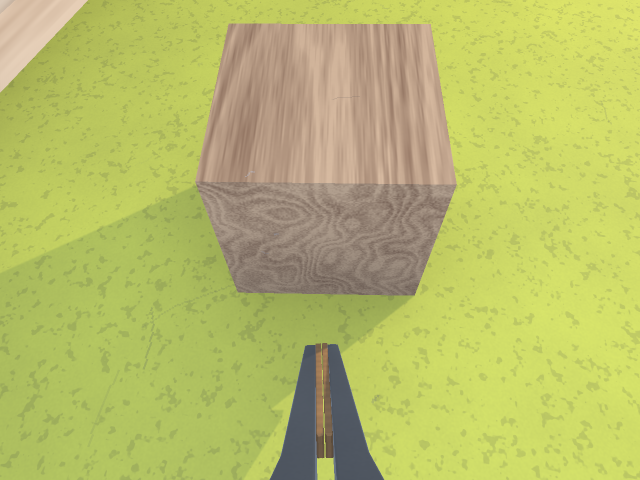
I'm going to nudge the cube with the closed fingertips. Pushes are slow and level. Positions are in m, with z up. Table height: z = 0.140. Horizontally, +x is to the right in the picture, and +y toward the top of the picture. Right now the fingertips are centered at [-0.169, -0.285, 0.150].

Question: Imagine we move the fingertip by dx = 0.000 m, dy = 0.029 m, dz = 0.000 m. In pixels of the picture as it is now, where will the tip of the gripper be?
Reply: [322, 255]

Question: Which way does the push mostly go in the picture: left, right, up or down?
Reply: up

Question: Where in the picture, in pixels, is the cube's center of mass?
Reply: [327, 168]

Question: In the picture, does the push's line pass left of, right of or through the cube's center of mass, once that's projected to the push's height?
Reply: Through it

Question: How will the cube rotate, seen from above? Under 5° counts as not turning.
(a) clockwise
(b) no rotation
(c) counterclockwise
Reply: b

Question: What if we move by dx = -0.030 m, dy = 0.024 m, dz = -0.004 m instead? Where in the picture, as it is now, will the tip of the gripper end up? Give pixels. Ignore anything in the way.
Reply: [218, 275]
